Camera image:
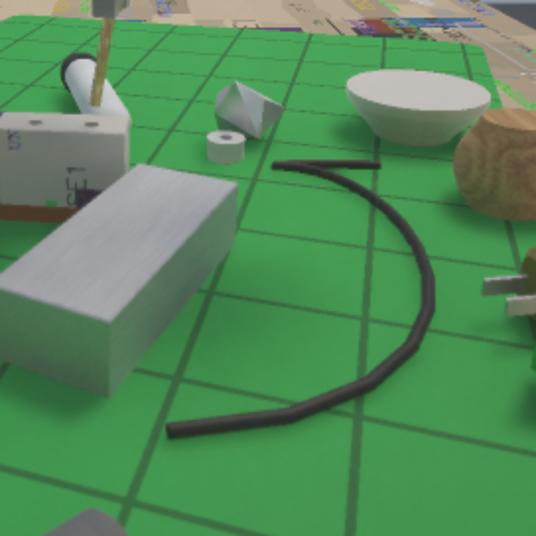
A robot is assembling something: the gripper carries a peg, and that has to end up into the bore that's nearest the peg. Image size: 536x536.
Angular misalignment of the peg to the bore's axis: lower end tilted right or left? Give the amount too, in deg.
Left, 9°

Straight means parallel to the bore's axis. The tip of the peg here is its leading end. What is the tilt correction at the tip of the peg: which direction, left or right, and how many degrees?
Right, 9°

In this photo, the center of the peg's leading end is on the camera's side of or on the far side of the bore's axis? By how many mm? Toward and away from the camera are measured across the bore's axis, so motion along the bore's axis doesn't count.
Can't tell exactly from this view: somewhere between 9.0 mm to the camera's side and 2.0 mm to the far side. A closer look or another angle would help.

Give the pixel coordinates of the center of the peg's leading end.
x=94, y=105

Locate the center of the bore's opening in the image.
x=91, y=124

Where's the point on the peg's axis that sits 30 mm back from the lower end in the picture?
x=105, y=37

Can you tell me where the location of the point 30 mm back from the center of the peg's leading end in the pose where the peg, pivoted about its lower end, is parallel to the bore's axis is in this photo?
x=94, y=37

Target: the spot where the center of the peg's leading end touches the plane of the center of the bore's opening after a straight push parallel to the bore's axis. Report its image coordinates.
x=94, y=125
